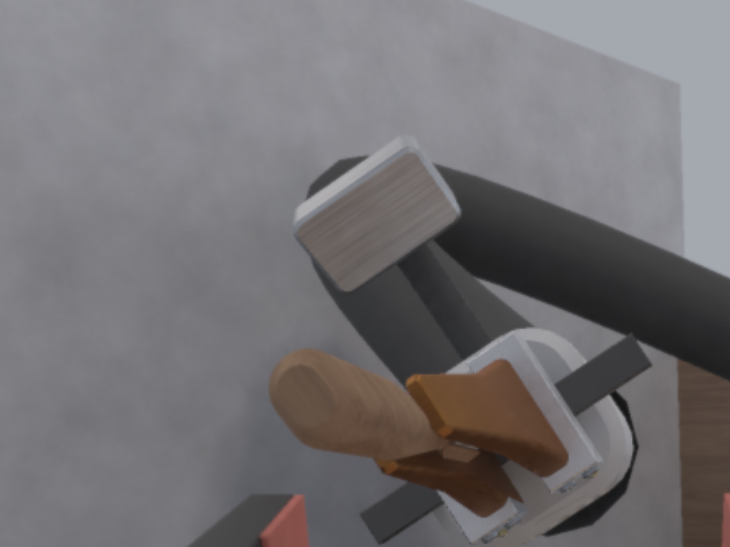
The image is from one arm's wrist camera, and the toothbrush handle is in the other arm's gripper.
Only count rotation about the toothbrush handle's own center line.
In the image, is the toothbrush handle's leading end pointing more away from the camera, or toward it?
Toward
